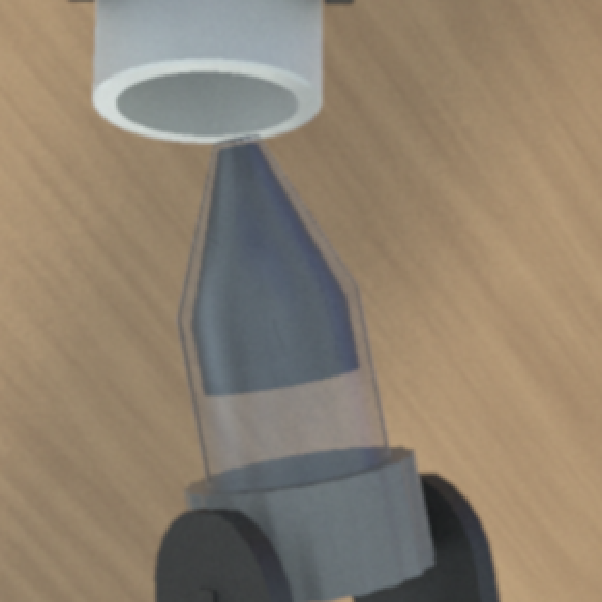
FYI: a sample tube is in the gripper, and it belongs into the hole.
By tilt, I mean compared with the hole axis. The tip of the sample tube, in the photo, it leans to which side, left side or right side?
left

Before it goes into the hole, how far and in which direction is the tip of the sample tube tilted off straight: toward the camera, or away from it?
15° toward the camera

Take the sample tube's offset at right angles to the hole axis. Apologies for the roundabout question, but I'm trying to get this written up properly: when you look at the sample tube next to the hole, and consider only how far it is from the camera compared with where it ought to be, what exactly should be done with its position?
Move it farther from the camera

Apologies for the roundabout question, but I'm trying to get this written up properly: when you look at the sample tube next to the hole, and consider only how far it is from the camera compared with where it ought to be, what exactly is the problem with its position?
It's too close to the camera

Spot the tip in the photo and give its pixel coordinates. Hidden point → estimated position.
(236, 139)

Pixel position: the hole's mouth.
(206, 105)

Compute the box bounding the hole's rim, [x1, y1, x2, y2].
[116, 71, 298, 136]

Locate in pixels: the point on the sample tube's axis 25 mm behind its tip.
(277, 355)

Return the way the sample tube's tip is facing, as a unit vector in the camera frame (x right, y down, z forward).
[-0.18, -0.98, 0.03]

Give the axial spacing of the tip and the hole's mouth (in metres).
0.0060

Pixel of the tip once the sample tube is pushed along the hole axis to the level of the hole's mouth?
(236, 90)

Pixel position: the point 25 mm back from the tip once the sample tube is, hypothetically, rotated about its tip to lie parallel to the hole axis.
(234, 355)

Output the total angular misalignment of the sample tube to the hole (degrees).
19
